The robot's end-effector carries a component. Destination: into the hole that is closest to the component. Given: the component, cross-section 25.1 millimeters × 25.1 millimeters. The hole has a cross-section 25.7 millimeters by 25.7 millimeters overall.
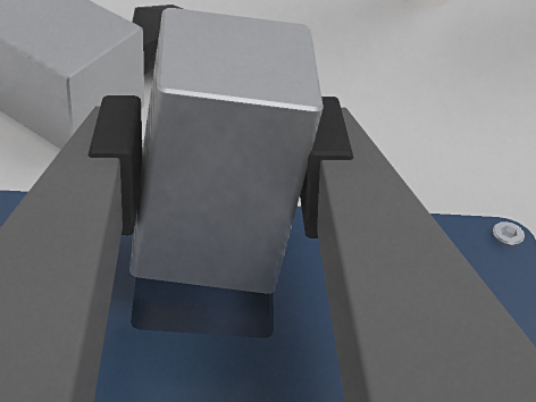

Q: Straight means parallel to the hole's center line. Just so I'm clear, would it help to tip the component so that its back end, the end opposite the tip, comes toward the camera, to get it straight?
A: Yes
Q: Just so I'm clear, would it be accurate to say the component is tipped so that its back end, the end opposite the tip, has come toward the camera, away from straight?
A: No
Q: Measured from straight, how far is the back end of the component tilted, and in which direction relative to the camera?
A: 6°, away from the camera
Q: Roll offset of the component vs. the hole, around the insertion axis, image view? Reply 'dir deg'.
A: ccw 2
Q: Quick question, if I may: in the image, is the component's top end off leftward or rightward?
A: It is off 7° rightward.
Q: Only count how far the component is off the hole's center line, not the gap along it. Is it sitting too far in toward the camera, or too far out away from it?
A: Too far in toward the camera
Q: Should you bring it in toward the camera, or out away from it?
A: Out away from it
